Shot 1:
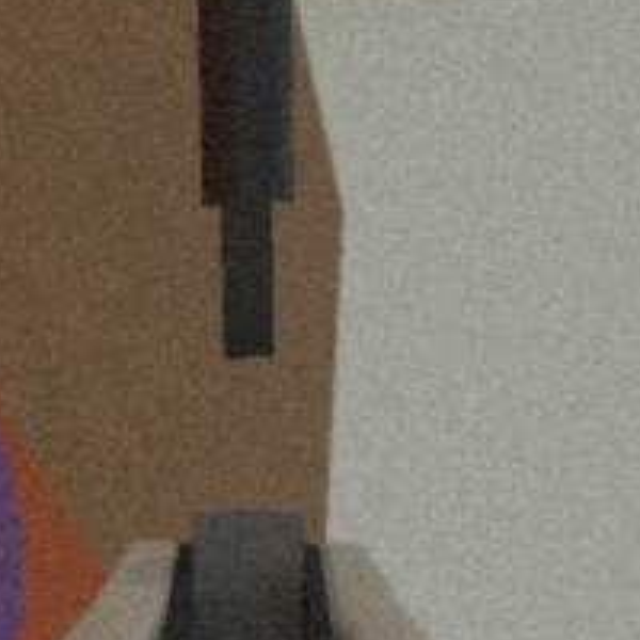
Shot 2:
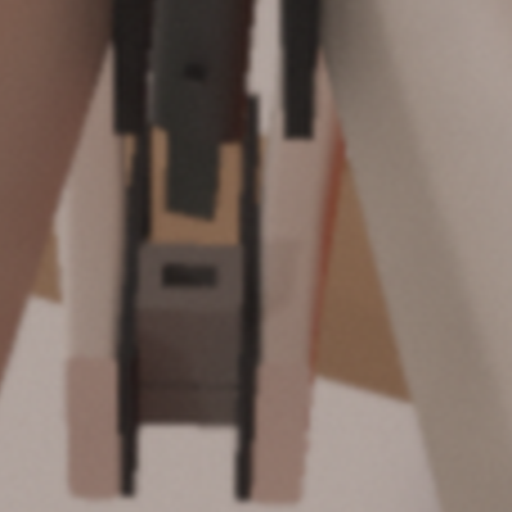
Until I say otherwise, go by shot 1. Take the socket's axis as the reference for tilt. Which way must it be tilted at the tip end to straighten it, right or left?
left
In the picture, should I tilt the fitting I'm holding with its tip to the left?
Yes
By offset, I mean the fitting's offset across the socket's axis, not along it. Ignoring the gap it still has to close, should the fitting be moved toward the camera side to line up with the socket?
Yes
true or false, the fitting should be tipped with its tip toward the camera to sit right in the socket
false
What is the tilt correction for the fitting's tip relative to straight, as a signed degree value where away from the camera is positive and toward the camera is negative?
+2°
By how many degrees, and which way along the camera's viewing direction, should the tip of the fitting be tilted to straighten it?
2° away from the camera
